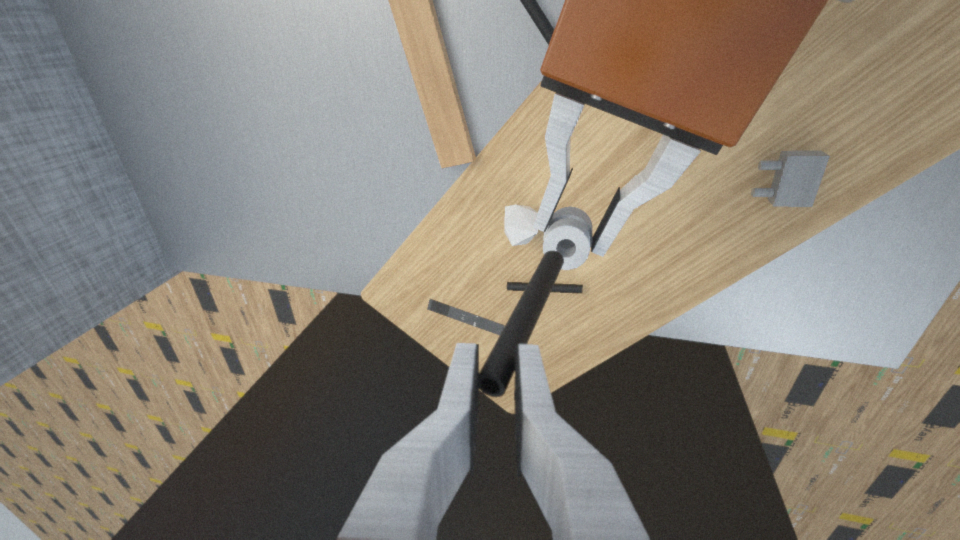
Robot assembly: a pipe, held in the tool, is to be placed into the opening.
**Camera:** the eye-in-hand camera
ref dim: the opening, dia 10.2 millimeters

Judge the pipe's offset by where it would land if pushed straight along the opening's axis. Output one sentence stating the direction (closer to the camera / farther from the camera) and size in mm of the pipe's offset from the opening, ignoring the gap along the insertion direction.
The pipe is 1.5 mm closer to the camera.
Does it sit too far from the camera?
No.
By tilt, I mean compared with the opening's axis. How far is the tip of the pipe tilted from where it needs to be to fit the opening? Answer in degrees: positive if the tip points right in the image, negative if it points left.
+7°
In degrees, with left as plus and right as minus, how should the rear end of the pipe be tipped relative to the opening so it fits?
-7°
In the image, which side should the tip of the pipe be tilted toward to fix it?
Left
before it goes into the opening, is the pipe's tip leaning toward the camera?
yes
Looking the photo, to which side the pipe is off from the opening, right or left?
Left
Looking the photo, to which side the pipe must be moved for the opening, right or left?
Right
